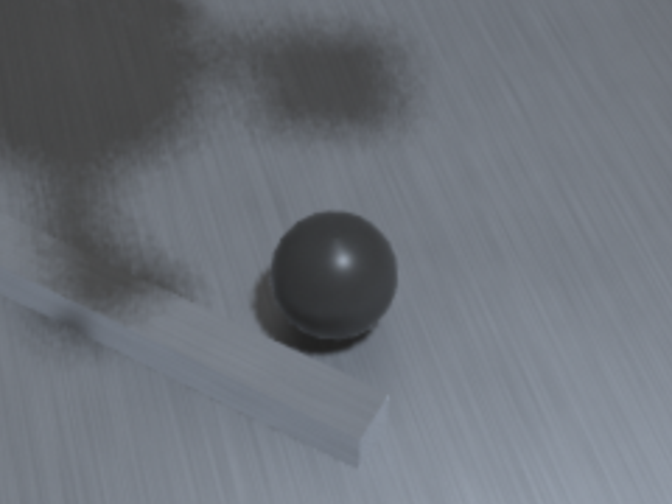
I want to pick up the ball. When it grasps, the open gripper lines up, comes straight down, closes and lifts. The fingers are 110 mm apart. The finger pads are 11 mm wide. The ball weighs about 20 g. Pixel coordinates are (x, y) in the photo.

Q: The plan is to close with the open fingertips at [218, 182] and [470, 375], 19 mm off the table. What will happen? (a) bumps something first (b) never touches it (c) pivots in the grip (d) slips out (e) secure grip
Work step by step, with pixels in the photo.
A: Way in: clear.
The fingers overlap it by 21 mm from their tips.
Width at the pads: 39 mm
Once gripped, the pads press on it head-on.
Weight: about 20 g
Center of mass: [333, 275], 2 mm horizontally from the middle of where it's gripped
The pads can hold that.
Answer: e
